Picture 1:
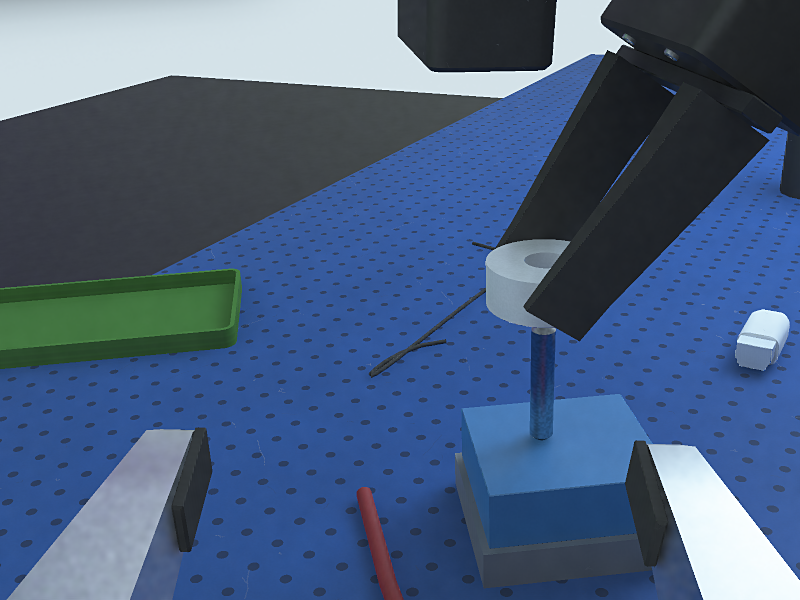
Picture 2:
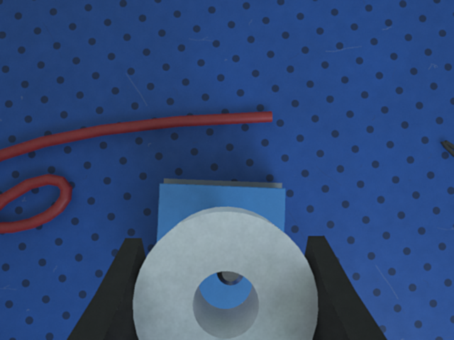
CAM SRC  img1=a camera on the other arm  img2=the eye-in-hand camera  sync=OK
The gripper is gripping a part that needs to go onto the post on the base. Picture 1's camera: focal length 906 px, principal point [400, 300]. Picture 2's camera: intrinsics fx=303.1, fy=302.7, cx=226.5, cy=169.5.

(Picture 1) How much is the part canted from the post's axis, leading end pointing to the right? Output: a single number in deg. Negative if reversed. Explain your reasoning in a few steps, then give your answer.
Leading end at [544, 302]
10 mm back along its center line: [545, 277]
If it were straight, that would be at [545, 277]
The difference has a component of 0.0 px to the right
At about 2.85 px/mm, that's 0.0 / 2.85 = 0.0 mm
Its tail end leans asin(0.0 / 10) = 0° that way
Answer: 0
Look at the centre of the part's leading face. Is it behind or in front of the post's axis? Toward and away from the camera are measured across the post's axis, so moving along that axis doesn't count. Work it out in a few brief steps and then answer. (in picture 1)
Picture 1: leading end at [544, 302], post at [543, 325]
Picture 2: leading end at [225, 281], post at [230, 272]
Let g be the gap along the axis, d the offset away from picture 1's camera, and s the offset to the right in picture 1
s ≈ 0.2 mm
In picture 1 it looks 8.0 mm out along the axis: 0.9 g + 0.44 d = 8.0
In picture 2 it looks -1.6 mm across the axis (right is positive): 0.93 d - 0.36 s = -1.6
Solving: g = 9.7 mm, d = -1.6 mm
Answer: in front
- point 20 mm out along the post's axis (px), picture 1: [544, 274]
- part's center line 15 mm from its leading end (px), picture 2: [225, 302]
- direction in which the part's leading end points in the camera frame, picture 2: [-0.01, 0.05, 1.00]
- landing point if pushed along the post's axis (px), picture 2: [225, 271]
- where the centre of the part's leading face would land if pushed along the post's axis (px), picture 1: [544, 327]
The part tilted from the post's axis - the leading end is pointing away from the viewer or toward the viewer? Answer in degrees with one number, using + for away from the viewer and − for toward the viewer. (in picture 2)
0
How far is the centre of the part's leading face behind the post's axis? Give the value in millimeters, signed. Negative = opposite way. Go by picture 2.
-0.4
